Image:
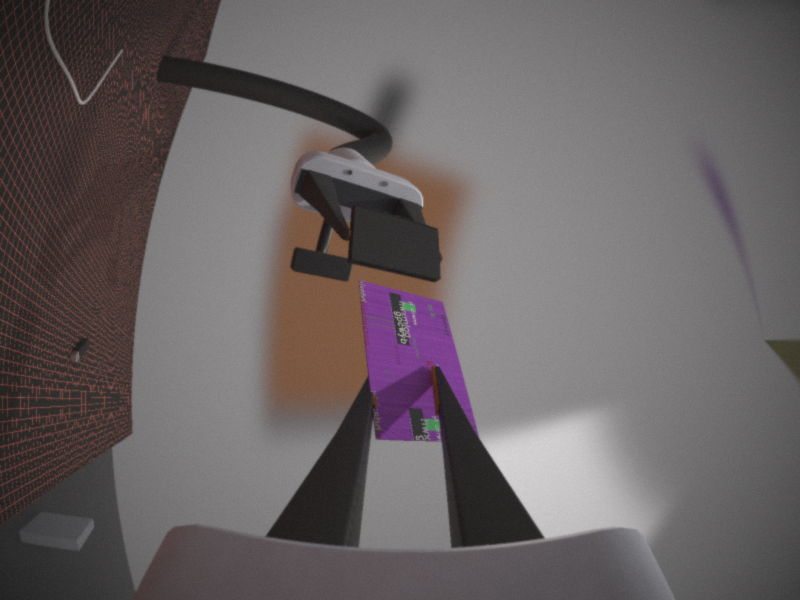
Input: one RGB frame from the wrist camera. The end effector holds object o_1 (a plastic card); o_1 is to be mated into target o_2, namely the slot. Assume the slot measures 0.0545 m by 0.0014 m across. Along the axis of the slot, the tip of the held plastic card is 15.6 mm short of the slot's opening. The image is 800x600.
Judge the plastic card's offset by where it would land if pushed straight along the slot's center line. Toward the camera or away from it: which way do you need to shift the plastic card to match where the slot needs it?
Away

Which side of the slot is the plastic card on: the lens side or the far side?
the lens side

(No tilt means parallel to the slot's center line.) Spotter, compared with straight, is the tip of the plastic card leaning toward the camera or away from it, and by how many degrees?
Away from the camera, 20°

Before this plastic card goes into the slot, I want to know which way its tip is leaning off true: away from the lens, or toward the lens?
Away from the lens

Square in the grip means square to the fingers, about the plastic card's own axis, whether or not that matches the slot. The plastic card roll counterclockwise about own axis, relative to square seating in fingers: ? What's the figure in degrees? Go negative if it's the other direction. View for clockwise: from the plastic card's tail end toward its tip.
-30

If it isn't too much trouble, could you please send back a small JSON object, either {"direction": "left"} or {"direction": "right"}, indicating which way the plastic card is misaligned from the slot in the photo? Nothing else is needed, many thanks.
{"direction": "right"}

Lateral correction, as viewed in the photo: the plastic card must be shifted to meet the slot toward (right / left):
Left

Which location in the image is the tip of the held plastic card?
(403, 291)

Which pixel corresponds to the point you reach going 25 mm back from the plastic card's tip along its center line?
(410, 328)

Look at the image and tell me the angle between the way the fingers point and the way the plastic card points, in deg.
32 degrees

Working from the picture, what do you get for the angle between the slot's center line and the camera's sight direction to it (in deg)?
66 degrees

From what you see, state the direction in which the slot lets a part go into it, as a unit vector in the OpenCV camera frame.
[0.00, -0.94, 0.34]

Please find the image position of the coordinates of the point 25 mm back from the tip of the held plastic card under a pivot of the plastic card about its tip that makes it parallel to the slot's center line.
(403, 335)

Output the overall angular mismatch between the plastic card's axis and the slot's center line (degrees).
22 degrees
